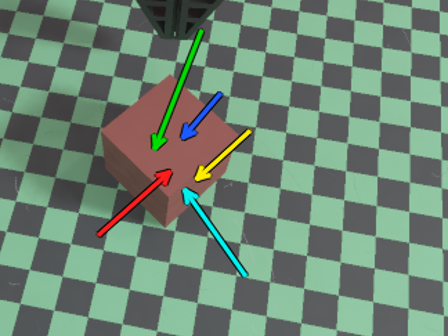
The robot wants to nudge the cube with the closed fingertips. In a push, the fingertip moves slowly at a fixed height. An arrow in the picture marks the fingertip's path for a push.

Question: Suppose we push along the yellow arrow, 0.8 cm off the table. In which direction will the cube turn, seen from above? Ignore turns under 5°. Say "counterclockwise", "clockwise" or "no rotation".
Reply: clockwise
